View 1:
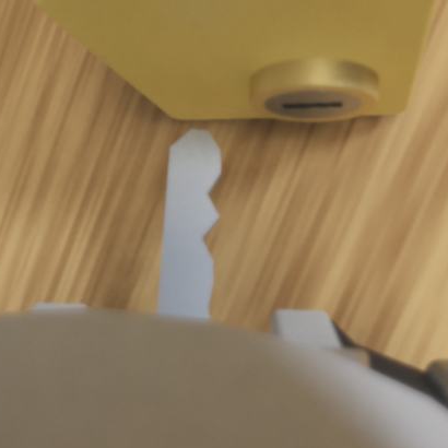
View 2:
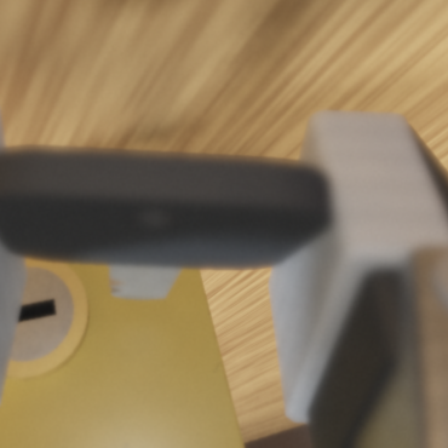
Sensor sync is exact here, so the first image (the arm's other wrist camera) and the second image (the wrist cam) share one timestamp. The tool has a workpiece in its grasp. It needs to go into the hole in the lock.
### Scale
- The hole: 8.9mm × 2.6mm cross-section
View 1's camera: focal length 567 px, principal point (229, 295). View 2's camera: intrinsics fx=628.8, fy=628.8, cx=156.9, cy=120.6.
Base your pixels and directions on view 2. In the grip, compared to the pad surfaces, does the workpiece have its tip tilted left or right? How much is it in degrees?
2° left
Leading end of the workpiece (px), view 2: (135, 291)
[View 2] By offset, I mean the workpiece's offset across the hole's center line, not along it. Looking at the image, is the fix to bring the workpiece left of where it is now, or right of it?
The fix is to bring it left.
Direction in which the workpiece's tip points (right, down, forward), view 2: [-0.06, 0.38, 0.92]
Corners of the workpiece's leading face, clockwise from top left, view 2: (127, 284), (144, 284), (143, 299), (127, 299)
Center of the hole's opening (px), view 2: (27, 312)
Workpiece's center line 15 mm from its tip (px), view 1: (192, 228)
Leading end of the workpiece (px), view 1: (199, 132)
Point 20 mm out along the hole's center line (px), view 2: (4, 273)
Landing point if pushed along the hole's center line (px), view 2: (135, 298)
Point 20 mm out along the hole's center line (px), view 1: (306, 239)
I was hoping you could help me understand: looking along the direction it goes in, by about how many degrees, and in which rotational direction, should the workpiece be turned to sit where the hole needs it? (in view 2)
14° counterclockwise
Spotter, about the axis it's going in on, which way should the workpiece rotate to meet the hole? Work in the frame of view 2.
Counterclockwise
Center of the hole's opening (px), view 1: (312, 105)
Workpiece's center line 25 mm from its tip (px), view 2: (141, 264)
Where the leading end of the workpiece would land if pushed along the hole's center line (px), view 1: (200, 106)
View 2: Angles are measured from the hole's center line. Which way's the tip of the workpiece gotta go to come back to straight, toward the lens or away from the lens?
Toward
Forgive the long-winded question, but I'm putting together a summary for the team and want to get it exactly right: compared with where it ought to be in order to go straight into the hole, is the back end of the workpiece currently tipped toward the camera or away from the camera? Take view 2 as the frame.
Toward
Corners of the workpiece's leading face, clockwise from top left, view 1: (191, 129), (208, 130), (208, 136), (192, 134)
